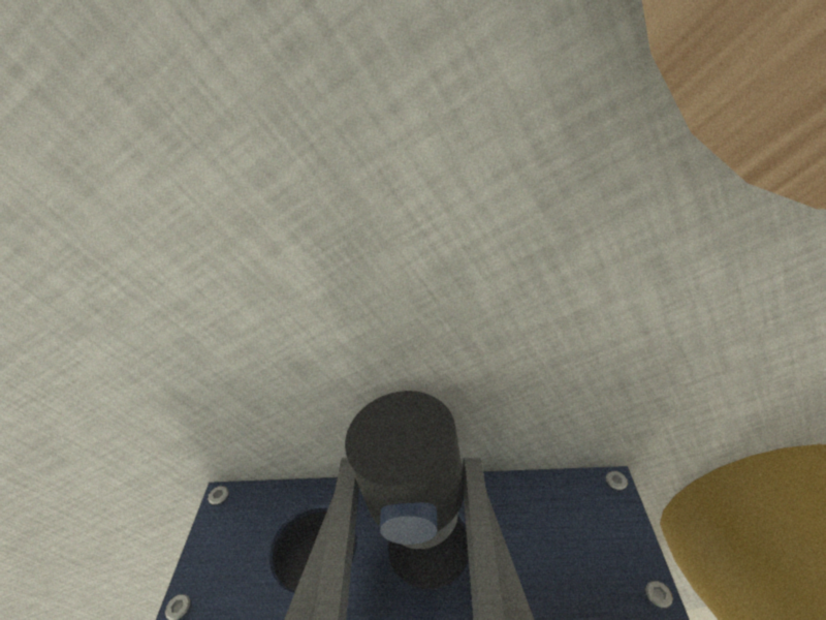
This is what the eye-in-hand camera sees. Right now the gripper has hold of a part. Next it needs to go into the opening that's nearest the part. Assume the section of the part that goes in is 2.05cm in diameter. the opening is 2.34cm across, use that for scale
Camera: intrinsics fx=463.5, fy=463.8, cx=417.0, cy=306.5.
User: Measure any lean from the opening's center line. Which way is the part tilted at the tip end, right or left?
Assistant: Right
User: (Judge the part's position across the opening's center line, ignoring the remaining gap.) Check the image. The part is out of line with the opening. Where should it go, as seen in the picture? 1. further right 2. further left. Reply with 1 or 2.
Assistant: 1
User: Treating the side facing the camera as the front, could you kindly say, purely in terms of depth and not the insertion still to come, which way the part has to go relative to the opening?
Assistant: Toward the front
